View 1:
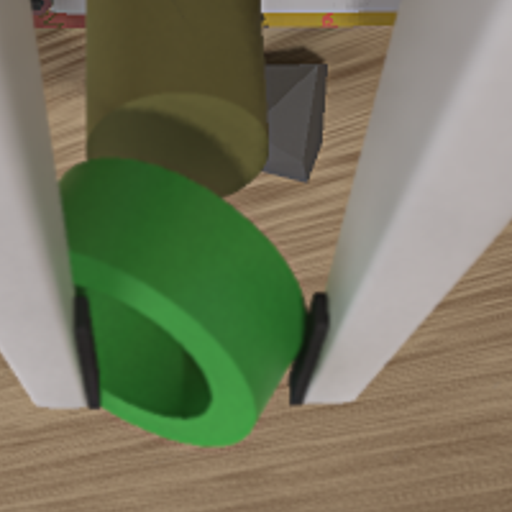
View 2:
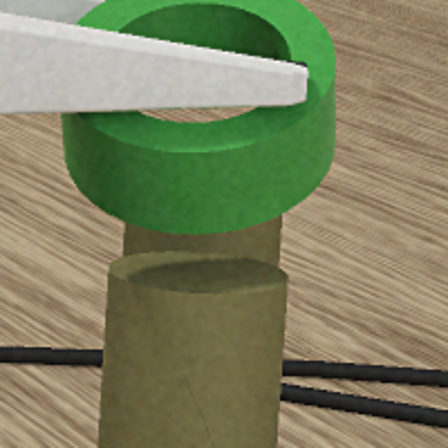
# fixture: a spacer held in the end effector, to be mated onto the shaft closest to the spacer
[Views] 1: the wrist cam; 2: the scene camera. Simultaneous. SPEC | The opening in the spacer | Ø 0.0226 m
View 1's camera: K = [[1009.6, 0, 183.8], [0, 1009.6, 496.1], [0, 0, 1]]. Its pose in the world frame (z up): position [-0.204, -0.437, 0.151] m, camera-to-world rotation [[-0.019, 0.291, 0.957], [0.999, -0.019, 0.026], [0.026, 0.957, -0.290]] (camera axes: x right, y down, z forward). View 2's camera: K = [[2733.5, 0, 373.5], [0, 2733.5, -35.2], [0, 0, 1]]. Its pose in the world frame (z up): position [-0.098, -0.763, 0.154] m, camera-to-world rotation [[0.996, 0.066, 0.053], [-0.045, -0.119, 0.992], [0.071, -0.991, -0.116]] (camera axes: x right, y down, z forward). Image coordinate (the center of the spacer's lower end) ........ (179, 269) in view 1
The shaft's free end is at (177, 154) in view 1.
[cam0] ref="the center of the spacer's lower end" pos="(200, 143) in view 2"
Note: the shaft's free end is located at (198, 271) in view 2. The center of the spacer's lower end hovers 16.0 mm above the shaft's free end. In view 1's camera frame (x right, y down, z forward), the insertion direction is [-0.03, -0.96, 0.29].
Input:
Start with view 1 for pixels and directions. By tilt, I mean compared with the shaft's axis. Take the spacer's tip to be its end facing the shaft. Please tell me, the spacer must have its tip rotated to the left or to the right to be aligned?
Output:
To the left.
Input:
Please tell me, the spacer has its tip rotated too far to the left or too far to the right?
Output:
Too far to the right.
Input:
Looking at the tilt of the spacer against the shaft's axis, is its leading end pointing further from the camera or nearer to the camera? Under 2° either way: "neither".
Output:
further
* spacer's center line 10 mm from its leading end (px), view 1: (135, 335)
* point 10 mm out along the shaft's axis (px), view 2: (203, 192)
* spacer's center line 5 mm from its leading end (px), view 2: (198, 112)
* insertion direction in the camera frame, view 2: [-0.07, 0.99, 0.12]
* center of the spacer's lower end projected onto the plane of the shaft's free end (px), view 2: (191, 271)
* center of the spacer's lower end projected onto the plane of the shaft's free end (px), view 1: (175, 150)
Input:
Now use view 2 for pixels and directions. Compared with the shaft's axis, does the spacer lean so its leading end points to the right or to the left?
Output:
right
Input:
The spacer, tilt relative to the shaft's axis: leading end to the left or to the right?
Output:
right
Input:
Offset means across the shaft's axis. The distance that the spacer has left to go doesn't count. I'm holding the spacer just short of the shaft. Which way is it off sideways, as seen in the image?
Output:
Left.
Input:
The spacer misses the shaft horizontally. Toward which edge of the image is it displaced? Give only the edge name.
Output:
left
